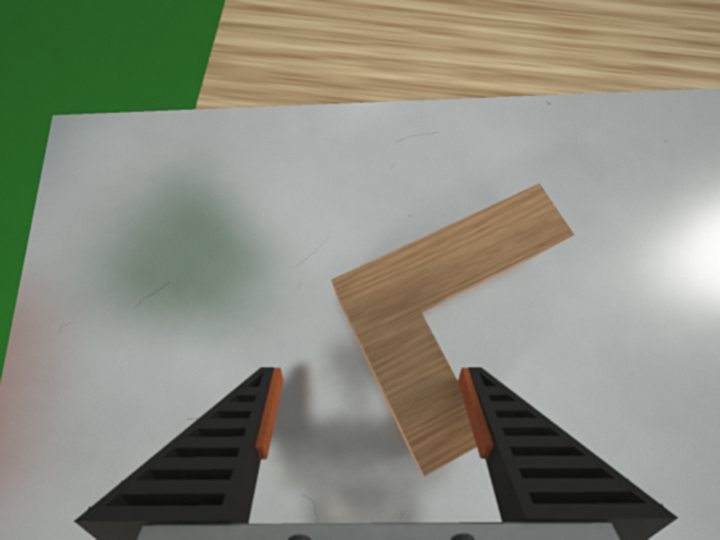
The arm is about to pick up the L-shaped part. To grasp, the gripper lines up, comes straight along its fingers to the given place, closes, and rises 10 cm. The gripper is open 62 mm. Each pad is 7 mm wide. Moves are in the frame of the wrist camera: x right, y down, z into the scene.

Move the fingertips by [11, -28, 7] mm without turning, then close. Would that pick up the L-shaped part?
No

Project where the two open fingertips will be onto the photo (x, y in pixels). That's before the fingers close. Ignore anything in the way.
[315, 293] and [481, 293]
